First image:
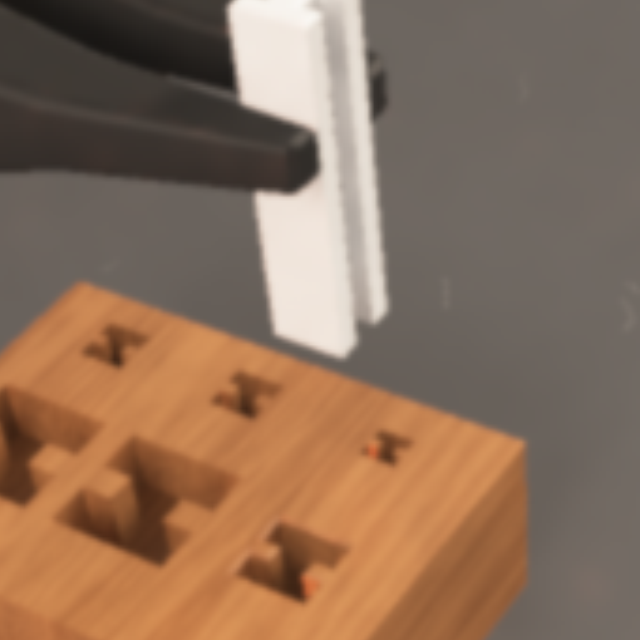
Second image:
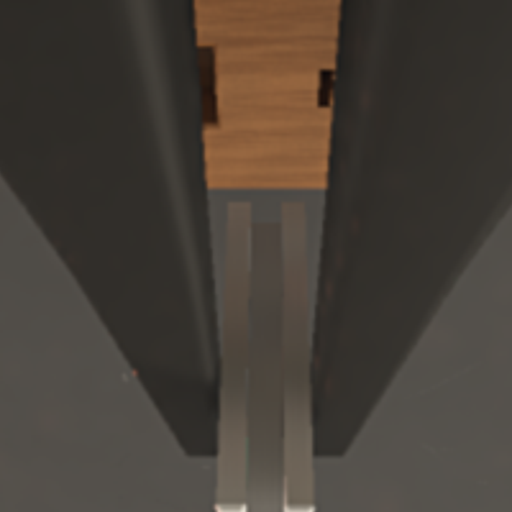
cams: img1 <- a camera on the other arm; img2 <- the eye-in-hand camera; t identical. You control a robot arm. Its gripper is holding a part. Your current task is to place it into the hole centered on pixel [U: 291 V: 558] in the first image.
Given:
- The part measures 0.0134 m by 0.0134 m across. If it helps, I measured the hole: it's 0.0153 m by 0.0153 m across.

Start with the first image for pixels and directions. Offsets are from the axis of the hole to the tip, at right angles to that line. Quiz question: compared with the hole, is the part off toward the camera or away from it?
Away from it
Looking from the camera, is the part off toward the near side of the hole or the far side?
Far side
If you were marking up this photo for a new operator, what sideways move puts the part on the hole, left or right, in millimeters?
Left, 12.3 mm
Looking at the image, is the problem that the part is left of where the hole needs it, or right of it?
It's right of it.
